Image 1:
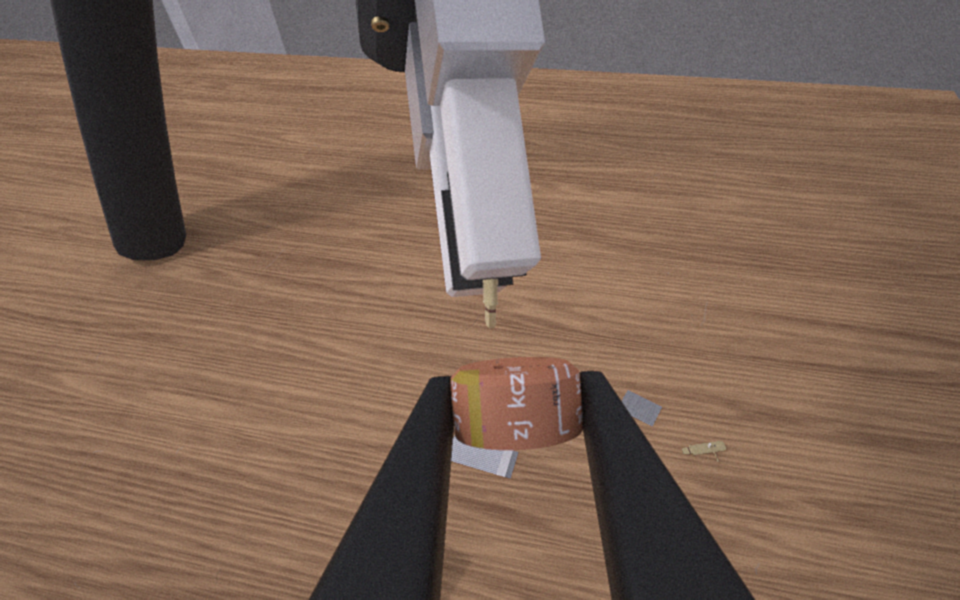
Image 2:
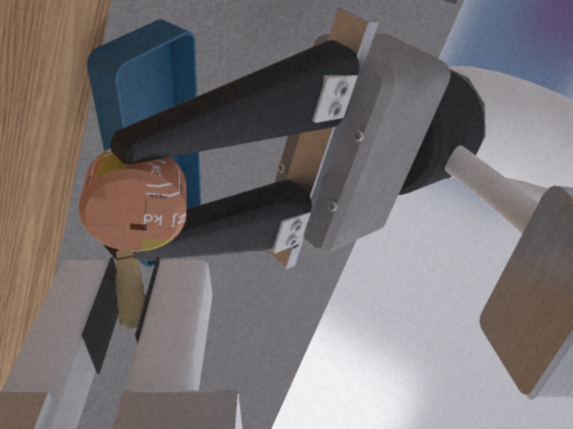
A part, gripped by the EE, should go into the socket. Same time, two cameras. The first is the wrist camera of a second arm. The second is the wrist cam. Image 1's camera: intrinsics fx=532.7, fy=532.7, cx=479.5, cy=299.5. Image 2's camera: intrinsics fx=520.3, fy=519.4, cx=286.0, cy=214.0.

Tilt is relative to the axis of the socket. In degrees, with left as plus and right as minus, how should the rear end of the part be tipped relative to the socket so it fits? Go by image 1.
+4°
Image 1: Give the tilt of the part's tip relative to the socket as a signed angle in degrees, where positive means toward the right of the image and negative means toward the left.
-4°
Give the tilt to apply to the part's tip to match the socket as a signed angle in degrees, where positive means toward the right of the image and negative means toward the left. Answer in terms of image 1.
+4°
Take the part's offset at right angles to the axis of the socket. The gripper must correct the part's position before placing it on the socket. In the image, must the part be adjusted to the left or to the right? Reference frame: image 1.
To the right
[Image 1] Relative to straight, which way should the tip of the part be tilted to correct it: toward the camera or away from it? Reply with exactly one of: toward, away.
toward
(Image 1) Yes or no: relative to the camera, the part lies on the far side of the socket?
Yes
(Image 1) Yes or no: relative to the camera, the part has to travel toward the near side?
Yes
